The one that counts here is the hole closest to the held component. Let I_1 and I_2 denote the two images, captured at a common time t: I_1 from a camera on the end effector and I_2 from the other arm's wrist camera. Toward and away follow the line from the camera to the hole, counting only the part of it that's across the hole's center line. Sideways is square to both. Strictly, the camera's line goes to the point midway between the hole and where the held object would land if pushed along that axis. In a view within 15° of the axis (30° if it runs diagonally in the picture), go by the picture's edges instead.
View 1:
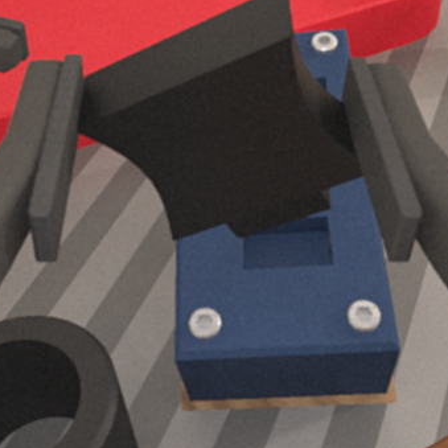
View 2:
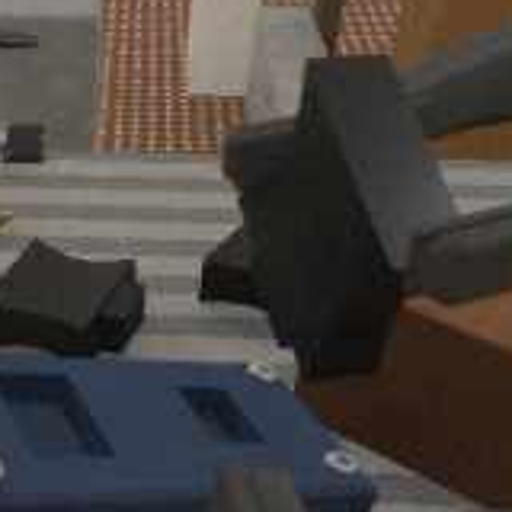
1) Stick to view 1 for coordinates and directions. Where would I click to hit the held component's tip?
(284, 201)

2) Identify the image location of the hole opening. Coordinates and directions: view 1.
(286, 242)

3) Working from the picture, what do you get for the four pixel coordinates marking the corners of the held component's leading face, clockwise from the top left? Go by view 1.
(242, 194), (326, 165), (330, 208), (241, 238)

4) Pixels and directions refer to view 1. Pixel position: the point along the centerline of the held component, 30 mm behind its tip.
(184, 68)

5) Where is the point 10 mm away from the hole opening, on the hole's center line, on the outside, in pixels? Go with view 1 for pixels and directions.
(285, 215)

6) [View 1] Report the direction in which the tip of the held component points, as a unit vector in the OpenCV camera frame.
[0.51, 0.66, 0.56]

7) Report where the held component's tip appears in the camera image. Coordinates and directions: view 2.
(290, 304)

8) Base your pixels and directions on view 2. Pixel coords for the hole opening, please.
(220, 414)

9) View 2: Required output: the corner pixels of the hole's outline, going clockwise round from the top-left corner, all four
(175, 387), (224, 388), (268, 443), (217, 443)

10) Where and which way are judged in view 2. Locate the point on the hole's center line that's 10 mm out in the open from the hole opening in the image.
(242, 363)

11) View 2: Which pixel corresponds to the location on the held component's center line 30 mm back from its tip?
(382, 167)

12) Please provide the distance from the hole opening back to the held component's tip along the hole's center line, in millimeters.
21.2 mm

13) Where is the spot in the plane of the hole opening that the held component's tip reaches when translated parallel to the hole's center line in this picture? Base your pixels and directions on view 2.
(240, 416)

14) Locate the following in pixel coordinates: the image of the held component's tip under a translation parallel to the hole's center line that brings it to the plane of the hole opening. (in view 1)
(285, 261)

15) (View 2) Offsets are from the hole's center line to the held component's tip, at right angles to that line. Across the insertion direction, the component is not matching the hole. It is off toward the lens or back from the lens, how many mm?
Back from the lens, 2.2 mm.

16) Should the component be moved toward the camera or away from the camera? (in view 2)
toward the camera

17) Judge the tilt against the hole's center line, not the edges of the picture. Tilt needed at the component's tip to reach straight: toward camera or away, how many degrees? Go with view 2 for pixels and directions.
Toward, 27°

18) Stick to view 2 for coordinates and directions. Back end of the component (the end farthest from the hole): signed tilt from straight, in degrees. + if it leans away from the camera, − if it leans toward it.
-27°

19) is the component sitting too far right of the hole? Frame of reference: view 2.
yes

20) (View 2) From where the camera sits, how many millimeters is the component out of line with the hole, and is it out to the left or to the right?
3.1 mm, to the right

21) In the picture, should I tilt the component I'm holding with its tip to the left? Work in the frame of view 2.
No

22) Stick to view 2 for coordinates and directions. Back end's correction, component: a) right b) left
b

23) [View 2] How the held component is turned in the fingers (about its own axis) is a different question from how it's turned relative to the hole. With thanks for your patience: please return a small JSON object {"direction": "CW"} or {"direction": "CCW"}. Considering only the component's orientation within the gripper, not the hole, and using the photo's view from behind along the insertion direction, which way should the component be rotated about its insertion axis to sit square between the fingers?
{"direction": "CCW"}

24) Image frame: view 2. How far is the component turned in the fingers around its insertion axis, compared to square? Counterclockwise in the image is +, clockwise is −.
-5°

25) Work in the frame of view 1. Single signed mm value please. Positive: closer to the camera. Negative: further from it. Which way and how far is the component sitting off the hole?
3.8

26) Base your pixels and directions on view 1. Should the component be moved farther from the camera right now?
Yes
